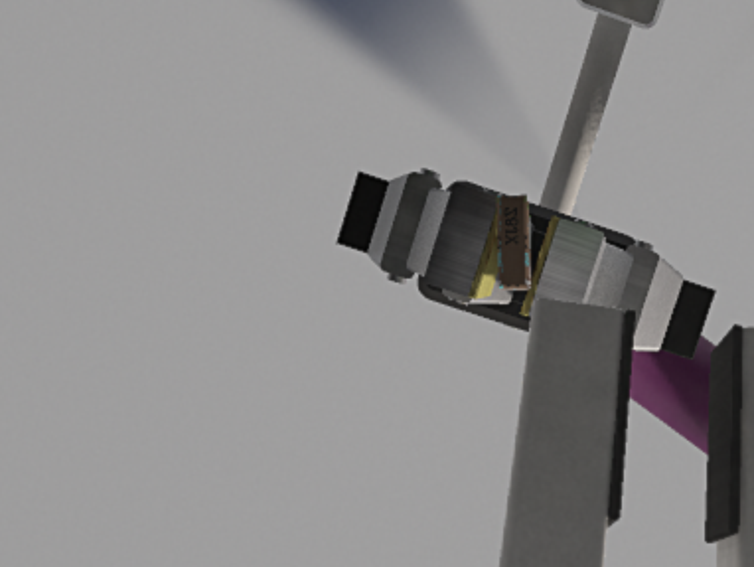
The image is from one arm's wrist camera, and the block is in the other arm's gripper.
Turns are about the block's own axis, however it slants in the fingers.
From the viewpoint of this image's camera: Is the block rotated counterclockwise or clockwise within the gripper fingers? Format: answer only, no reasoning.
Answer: counterclockwise
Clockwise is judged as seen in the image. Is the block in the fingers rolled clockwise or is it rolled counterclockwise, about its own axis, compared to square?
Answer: counterclockwise
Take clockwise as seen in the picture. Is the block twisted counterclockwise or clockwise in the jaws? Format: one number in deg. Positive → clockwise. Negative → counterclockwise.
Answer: -19
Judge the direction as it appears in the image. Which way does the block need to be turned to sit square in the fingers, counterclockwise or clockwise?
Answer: clockwise
